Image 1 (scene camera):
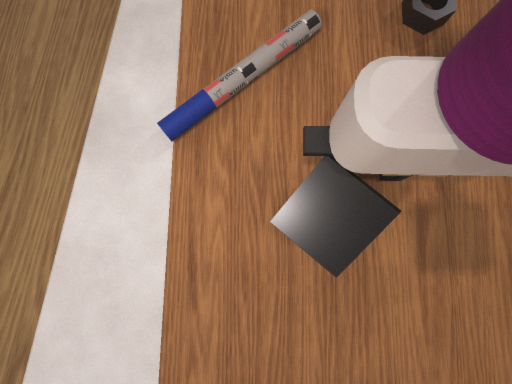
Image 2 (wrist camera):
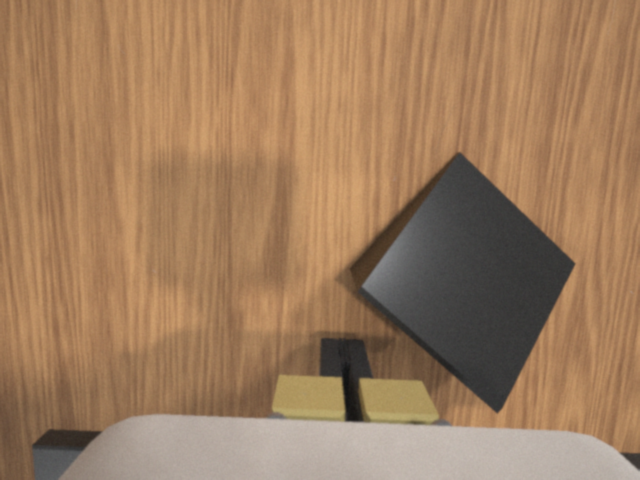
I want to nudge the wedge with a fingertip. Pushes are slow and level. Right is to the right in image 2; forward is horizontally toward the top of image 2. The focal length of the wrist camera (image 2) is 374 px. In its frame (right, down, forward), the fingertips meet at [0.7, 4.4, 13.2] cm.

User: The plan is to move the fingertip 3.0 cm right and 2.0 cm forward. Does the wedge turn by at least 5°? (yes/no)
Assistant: no
